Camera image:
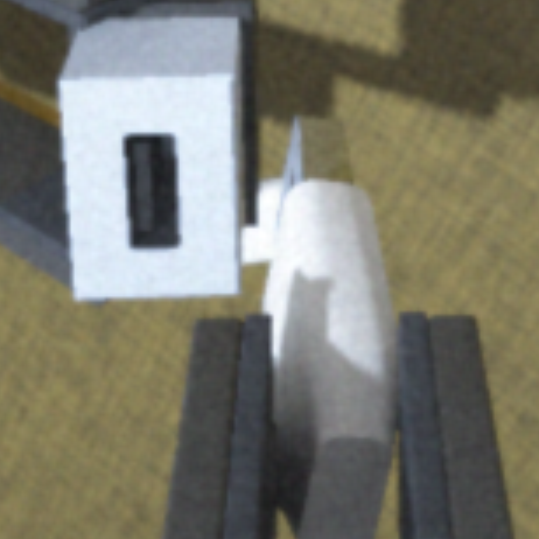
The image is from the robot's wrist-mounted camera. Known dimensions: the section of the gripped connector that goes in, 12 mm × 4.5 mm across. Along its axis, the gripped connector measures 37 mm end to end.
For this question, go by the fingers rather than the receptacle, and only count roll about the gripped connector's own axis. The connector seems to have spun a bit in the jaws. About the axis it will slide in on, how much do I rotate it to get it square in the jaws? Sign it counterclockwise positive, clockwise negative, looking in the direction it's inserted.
11°

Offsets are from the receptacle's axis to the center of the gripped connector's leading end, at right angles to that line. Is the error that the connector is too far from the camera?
No

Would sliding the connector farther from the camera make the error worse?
No

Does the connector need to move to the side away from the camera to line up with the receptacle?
Yes

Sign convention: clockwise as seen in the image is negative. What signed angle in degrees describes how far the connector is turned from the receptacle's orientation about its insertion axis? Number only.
-11

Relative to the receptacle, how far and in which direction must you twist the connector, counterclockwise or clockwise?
Twist it 11° counterclockwise.

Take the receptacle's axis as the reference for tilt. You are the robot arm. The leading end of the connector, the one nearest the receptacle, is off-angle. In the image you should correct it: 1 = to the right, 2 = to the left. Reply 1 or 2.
1

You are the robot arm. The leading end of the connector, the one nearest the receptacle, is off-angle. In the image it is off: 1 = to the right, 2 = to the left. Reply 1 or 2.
2

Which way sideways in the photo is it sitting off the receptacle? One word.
right

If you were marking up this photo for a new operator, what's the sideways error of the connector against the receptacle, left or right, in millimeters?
Right, 14.6 mm

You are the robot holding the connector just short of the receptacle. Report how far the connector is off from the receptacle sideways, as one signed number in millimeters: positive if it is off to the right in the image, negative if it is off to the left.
+14.6 mm
